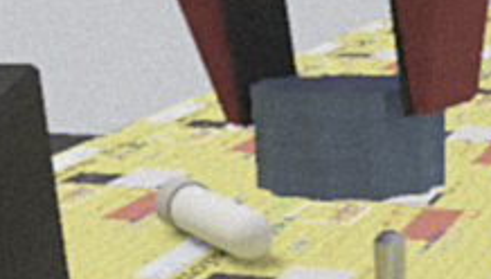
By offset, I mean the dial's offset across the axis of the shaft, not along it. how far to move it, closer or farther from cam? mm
closer, 14.2 mm
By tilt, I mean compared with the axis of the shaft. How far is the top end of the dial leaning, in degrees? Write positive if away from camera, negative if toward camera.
+3.8°
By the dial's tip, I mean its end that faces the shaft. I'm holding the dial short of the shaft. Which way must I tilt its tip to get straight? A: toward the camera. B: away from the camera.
B
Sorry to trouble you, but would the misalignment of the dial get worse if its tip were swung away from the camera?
No
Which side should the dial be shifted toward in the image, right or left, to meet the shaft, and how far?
Right, 6.3 mm
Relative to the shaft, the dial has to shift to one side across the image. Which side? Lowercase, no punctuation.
right
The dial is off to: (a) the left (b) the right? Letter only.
a
